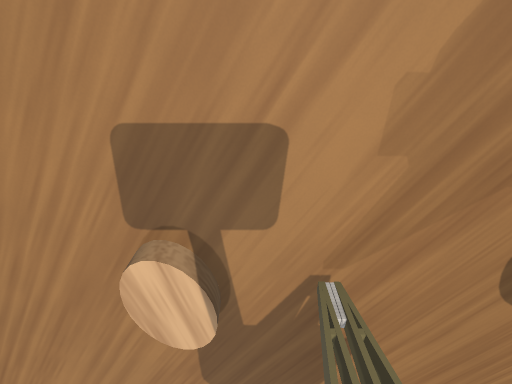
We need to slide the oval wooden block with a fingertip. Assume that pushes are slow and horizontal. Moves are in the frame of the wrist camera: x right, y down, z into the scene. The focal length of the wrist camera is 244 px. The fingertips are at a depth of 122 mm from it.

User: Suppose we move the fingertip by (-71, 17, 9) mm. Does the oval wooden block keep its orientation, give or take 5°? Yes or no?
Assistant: No

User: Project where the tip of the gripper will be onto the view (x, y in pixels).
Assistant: (191, 310)

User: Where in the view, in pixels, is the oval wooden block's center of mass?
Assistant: (175, 298)

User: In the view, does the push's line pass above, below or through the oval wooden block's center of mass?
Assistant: Below it
